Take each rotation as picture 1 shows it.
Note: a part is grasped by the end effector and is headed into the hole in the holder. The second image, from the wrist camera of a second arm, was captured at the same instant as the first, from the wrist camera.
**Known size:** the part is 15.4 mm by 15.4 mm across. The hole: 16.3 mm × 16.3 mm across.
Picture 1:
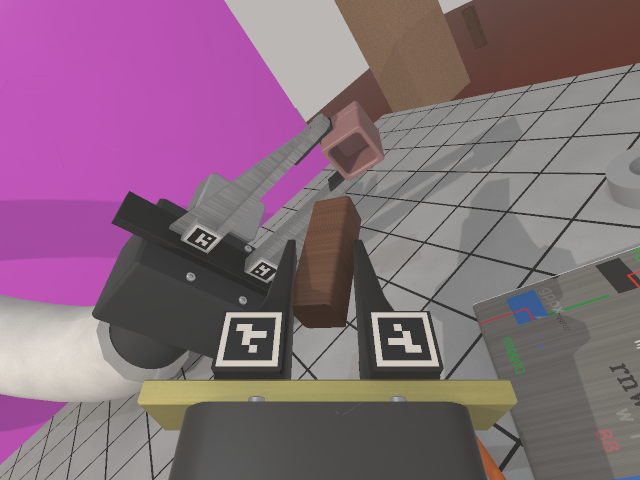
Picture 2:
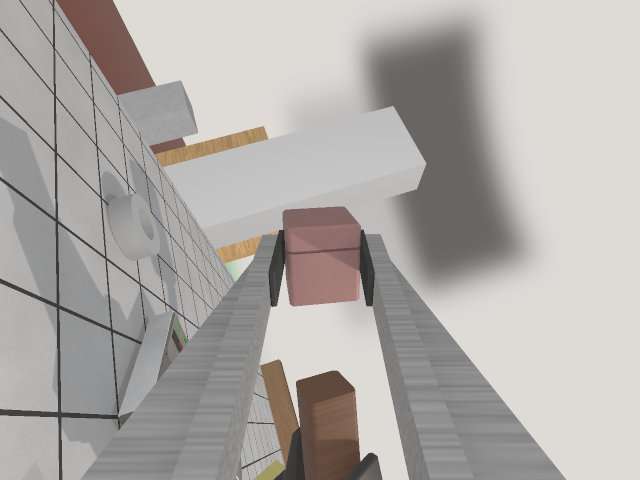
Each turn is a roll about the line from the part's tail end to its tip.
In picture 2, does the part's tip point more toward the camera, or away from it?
Toward
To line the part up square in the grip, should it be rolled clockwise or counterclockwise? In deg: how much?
25° clockwise
